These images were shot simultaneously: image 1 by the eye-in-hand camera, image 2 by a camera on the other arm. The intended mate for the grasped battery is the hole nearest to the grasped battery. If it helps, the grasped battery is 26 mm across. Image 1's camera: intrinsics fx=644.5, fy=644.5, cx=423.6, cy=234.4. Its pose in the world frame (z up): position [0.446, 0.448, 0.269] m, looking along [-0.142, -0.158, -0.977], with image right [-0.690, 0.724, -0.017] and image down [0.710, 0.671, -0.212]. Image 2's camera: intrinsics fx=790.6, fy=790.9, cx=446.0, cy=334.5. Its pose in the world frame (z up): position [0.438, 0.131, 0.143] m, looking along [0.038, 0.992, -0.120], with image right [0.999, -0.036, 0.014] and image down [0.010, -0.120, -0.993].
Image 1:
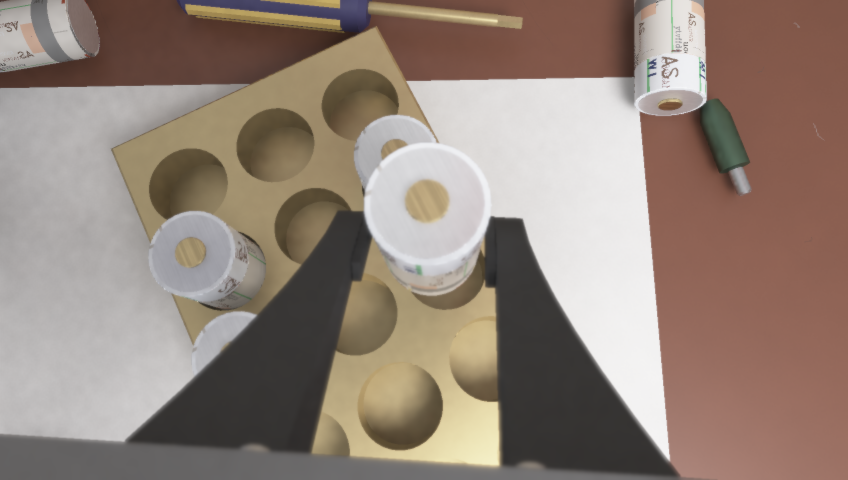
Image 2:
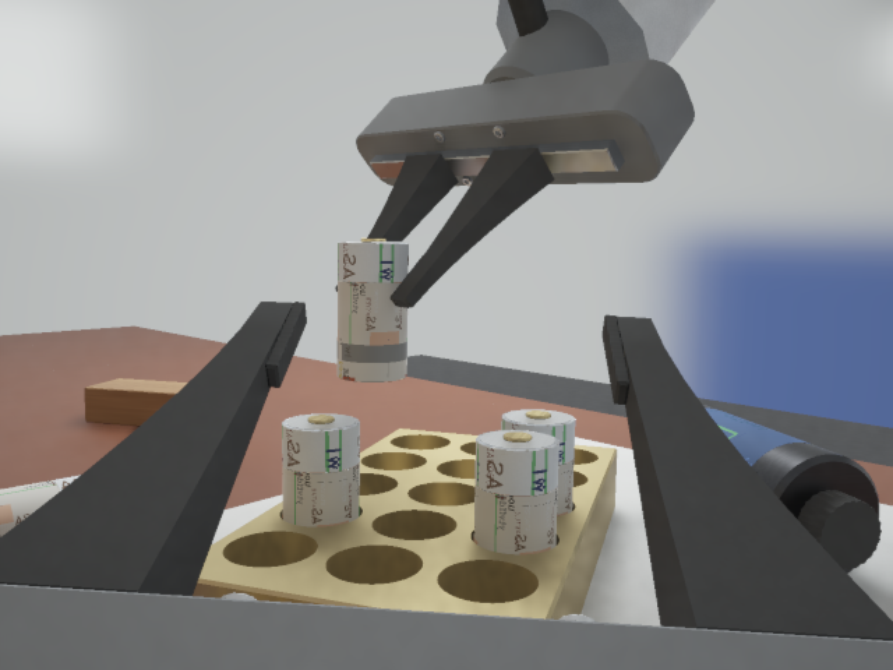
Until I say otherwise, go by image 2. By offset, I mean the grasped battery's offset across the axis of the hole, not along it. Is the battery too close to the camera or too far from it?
Too close
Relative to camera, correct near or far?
Far
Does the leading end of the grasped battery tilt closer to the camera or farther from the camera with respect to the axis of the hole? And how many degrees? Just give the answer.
0°
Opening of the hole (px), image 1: [445, 268]
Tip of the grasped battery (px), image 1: [431, 249]
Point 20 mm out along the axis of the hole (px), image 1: [446, 258]
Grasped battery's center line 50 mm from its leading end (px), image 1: [427, 202]
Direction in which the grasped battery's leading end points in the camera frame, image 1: [0.03, 0.21, 0.98]
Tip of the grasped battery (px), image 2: [372, 376]
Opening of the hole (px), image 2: [361, 483]
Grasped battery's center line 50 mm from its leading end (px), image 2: [373, 242]
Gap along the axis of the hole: 0.0421 m
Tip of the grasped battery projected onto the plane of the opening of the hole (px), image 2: [371, 485]
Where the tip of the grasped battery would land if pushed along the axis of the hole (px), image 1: [431, 272]
